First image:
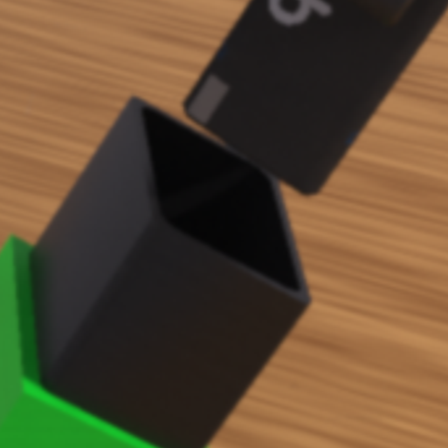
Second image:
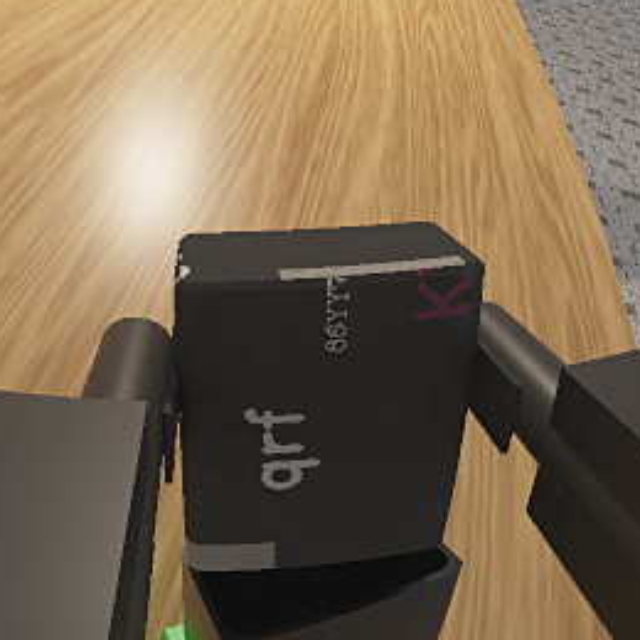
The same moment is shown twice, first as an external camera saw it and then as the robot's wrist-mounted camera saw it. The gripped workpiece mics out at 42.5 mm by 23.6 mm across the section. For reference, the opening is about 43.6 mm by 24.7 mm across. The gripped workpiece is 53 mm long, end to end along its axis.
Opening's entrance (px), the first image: [218, 195]
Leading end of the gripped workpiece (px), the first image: [262, 123]
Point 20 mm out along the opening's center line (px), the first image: [292, 88]
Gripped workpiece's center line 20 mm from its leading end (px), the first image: [338, 12]
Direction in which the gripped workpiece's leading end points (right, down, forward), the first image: [-0.51, 0.72, 0.46]
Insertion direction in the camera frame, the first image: [-0.51, 0.71, 0.48]
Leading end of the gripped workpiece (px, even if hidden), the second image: [310, 523]
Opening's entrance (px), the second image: [321, 563]
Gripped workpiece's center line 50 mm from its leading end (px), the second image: [323, 271]
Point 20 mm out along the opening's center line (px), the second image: [331, 488]
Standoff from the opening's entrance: 12.1 mm
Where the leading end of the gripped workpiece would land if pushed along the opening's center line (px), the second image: [305, 566]
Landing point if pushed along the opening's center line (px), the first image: [218, 188]
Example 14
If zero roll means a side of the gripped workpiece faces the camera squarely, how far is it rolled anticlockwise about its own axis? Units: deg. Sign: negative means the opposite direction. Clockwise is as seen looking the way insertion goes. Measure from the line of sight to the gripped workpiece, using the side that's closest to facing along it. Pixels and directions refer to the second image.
10.6
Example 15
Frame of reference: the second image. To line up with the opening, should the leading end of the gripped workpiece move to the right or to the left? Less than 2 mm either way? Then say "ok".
Right
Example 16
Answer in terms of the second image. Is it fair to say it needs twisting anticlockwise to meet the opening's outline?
Yes
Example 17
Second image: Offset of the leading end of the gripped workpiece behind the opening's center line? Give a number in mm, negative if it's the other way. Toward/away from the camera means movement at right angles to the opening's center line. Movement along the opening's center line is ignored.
-1.2
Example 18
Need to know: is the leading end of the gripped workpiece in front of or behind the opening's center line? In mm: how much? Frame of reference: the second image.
In front, 1.2 mm
